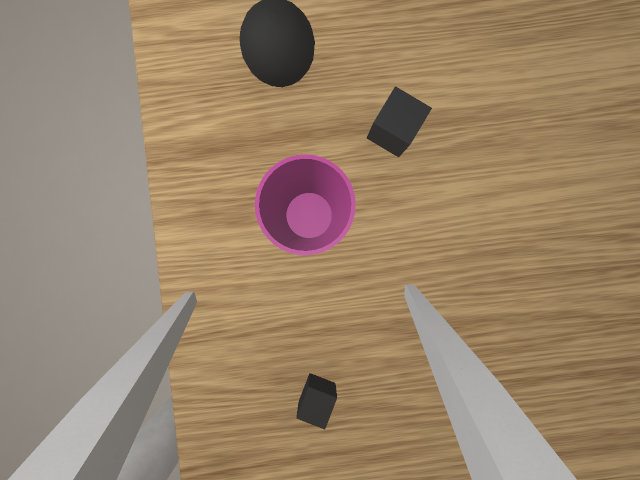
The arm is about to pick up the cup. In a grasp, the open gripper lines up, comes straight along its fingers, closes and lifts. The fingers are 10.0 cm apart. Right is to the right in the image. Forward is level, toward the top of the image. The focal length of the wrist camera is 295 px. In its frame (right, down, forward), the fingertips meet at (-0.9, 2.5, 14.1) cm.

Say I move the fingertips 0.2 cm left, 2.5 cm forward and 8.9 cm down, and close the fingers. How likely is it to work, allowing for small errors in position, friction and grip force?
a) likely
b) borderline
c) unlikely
c

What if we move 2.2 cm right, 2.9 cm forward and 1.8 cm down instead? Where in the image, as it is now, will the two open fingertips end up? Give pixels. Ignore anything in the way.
(251, 237) and (435, 231)

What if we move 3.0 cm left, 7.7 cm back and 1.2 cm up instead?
(112, 478) and (343, 470)

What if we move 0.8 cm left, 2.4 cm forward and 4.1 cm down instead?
(211, 245) and (373, 240)

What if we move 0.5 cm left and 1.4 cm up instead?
(171, 301) and (402, 294)

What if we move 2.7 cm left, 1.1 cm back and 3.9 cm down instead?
(177, 303) and (342, 297)

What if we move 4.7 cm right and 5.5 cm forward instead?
(293, 181) and (501, 174)

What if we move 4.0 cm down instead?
(223, 284) and (385, 279)
